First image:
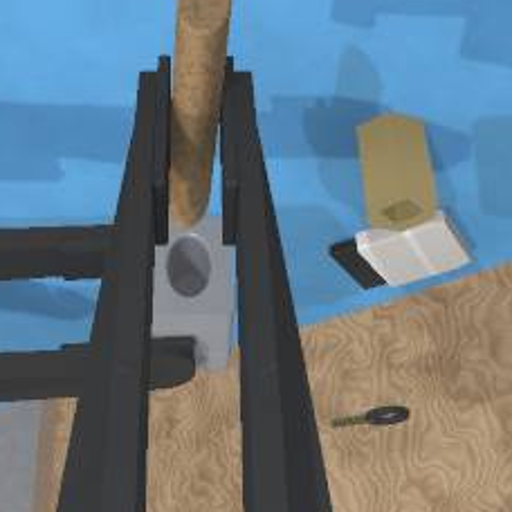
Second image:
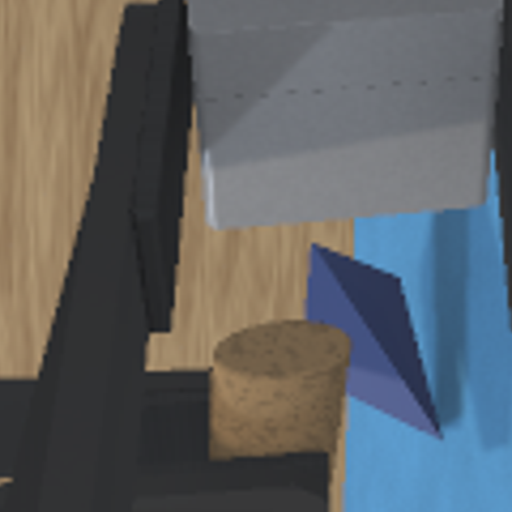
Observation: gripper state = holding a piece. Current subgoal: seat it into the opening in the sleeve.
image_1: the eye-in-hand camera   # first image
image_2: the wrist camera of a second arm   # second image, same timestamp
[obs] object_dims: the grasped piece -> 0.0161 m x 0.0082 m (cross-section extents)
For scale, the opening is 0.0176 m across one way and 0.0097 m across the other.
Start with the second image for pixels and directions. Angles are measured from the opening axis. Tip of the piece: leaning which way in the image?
Right
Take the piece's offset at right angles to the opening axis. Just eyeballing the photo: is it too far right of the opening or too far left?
It's too far left.
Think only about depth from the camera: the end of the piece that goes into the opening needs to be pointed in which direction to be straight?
Away from the camera
